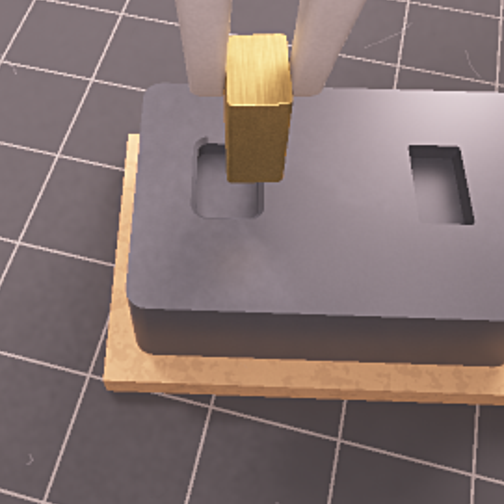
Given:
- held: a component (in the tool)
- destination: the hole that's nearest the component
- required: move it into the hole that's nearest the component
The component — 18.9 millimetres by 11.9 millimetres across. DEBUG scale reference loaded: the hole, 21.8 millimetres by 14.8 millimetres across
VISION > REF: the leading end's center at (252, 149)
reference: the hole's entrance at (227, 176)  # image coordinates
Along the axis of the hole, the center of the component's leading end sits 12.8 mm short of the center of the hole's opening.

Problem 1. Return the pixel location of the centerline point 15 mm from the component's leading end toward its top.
(256, 96)
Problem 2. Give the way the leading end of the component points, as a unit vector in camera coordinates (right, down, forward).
[0.05, 0.48, 0.88]
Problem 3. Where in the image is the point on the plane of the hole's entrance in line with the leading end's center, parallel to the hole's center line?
(247, 184)
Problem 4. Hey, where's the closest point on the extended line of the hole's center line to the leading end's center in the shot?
(231, 141)
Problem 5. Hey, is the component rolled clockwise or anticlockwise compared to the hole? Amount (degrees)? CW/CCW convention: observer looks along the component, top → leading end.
anticlockwise, 2 degrees
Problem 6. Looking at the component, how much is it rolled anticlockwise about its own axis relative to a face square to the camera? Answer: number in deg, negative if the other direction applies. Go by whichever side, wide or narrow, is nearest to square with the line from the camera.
5
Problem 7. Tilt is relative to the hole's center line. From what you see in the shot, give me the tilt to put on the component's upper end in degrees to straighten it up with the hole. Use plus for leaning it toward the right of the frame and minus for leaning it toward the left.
3°
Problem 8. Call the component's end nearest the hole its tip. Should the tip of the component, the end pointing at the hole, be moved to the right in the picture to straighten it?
No
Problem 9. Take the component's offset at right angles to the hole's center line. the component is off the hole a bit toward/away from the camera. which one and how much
toward, 2 mm
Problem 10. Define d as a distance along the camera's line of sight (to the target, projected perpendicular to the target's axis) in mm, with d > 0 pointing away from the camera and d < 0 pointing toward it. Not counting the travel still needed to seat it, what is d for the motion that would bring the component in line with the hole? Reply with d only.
2
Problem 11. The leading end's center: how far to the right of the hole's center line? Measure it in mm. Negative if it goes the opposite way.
5
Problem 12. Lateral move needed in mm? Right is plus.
-5 mm
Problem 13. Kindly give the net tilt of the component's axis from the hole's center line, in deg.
4 degrees
